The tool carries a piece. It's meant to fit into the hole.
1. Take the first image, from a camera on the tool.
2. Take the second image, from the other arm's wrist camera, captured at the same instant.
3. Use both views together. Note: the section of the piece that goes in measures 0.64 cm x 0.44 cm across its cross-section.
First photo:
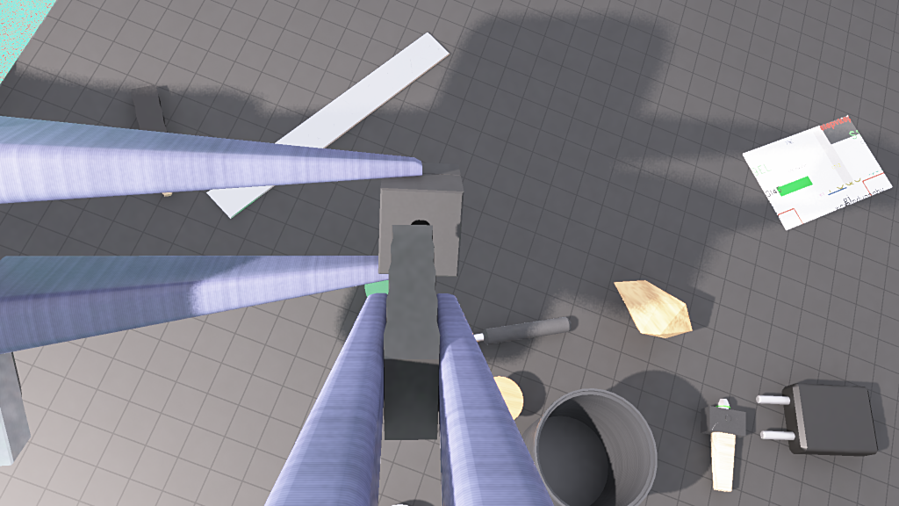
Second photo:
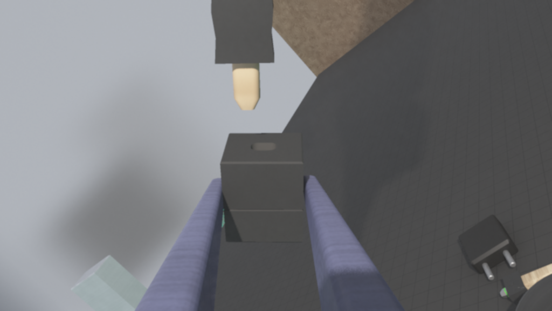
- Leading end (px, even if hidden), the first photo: (412, 236)
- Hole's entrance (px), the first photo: (420, 234)
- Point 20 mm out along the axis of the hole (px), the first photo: (420, 267)
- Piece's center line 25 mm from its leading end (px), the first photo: (412, 283)
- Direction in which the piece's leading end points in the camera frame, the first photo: [-0.04, -0.36, 0.93]
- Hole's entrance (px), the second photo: (263, 146)
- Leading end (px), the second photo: (247, 108)
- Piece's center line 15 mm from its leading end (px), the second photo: (245, 47)
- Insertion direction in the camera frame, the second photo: [0.02, 0.90, 0.44]
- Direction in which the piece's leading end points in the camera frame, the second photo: [0.02, 0.90, 0.44]
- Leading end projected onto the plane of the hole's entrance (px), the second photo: (249, 149)
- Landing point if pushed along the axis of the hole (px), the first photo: (412, 218)
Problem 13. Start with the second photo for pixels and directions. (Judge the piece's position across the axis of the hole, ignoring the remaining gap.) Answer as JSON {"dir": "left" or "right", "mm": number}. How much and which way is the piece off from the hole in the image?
{"dir": "left", "mm": 4}
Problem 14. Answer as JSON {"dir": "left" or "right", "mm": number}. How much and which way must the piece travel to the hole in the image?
{"dir": "right", "mm": 4}
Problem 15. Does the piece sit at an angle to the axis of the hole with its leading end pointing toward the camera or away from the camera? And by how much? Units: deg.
0°
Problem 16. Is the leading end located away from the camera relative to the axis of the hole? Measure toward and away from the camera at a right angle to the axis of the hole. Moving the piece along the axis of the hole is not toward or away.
No
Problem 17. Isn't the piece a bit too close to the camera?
Yes
